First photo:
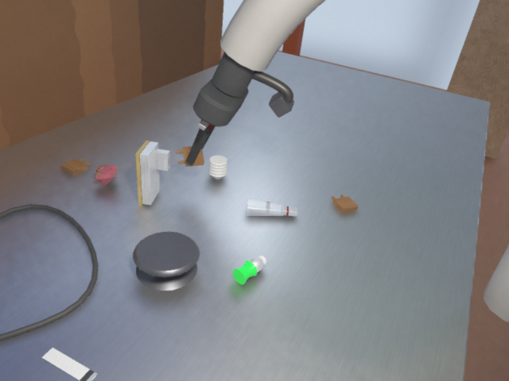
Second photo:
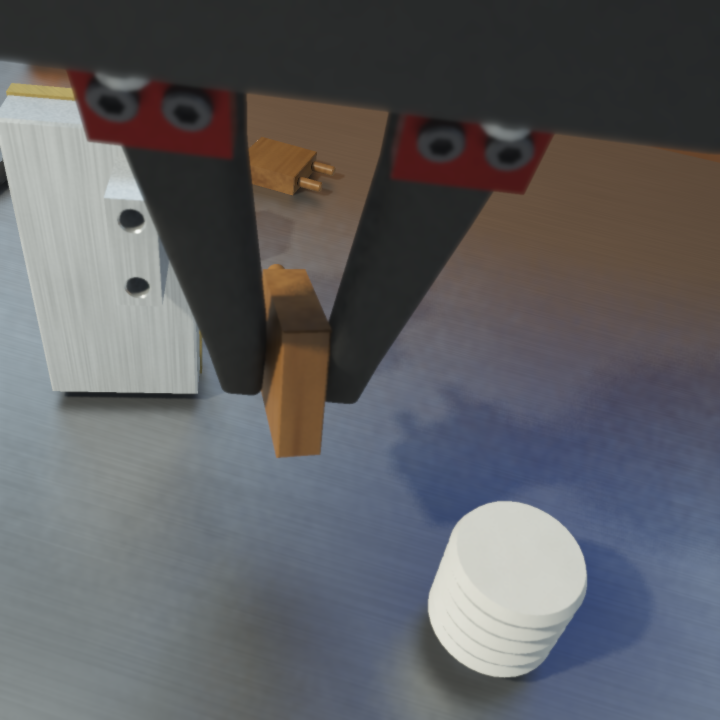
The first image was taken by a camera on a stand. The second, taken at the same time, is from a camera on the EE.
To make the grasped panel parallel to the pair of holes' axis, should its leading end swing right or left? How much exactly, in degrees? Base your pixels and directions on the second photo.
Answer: 5° right
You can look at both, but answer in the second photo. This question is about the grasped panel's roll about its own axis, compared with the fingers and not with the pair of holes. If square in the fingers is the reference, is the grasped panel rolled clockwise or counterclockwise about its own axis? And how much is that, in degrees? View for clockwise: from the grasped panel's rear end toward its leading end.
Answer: 2° counterclockwise
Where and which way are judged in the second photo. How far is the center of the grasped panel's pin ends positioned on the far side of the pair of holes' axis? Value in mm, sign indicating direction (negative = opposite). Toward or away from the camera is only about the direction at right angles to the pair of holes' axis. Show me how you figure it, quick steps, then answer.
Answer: The second photo: leading end at (274, 306), pair of holes at (134, 255)
The first photo: leading end at (177, 157), pair of holes at (168, 160)
Let g be the gap along the axis, d the offset away from the second photo's camera, and s the offset to the right in the second photo
s ≈ 33.6 mm
In the second photo it looks 4.0 mm out along the axis: 0.57 g + 0.81 d - 0.14 s = 4.0
In the first photo it looks 11.8 mm out along the axis: 0.97 g + 0.11 d + 0.23 s = 11.8
Solving: g = 3.2 mm, d = 8.5 mm
Answer: 8.5
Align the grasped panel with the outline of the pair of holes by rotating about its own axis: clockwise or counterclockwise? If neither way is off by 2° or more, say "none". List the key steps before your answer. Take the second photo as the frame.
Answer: Across its leading end, its midline runs from (265, 306) to (283, 306)
Matched to the pair of holes, that would run from (265, 306) to (283, 306)
So it's rolled about 0°
Answer: none
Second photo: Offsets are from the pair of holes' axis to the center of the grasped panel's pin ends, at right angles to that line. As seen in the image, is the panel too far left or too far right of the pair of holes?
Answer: Too far right
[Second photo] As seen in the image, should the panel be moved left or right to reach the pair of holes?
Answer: Left
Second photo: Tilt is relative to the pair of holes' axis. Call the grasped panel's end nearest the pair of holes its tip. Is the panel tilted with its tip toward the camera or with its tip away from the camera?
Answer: It's tilted 12° with its tip away from the camera.
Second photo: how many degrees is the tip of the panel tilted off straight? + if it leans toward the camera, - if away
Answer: -12°
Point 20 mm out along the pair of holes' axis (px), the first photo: (181, 162)
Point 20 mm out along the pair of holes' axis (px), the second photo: (123, 308)
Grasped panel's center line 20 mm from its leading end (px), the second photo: (286, 345)
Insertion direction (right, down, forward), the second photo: [-0.11, -0.68, 0.73]
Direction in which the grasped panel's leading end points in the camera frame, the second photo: [-0.24, -0.52, 0.82]
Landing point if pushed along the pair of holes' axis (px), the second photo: (274, 298)
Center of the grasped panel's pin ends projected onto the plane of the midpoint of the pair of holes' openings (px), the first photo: (175, 157)
